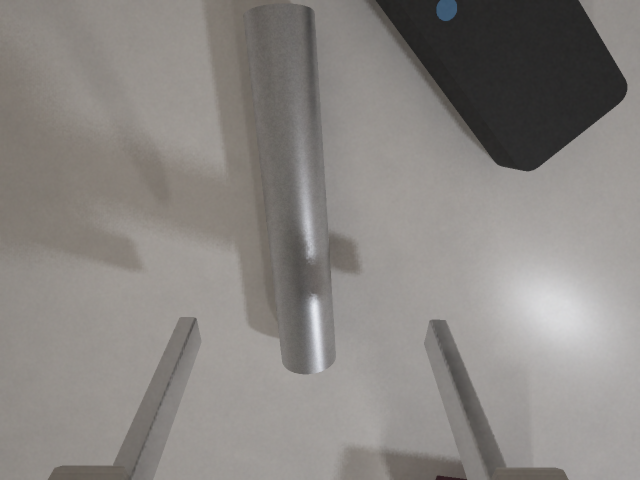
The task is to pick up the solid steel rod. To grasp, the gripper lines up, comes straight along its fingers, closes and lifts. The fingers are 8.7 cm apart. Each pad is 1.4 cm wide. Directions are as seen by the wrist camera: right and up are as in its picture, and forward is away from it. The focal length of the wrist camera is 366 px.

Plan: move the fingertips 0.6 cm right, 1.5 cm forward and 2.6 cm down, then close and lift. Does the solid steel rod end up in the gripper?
No

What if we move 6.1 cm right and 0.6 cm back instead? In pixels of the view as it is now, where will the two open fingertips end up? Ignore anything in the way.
(360, 334) and (595, 336)

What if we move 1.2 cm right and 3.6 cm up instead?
(230, 235) and (457, 238)

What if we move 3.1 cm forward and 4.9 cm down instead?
(221, 418) and (407, 419)

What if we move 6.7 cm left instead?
(24, 330) and (253, 332)

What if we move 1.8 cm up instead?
(199, 283) and (426, 286)

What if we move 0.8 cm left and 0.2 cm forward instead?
(179, 329) and (403, 331)

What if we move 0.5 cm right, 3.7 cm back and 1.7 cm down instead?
(175, 422) and (482, 424)
